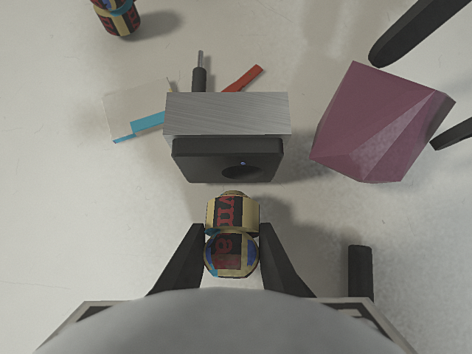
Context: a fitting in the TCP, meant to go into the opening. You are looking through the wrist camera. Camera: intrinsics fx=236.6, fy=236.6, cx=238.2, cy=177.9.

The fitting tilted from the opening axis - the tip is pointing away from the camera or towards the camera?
Away

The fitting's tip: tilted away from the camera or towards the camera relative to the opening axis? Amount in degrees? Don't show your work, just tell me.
8.8 degrees away

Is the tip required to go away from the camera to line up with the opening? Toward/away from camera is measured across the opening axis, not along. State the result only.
No

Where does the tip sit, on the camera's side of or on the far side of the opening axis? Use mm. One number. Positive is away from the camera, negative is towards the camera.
8.4

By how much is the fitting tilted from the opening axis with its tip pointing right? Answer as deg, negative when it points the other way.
2.5

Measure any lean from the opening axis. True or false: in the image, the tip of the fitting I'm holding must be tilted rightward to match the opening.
False
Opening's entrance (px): (242, 173)
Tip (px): (233, 194)
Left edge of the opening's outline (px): (221, 173)
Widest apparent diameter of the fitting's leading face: 20 px
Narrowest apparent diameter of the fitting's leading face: 8 px
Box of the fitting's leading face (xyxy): [223, 190, 244, 198]
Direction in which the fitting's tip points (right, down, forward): [0.03, -0.89, 0.46]
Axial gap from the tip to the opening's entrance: 8.8 mm
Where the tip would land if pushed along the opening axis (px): (233, 178)
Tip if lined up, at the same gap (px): (242, 189)
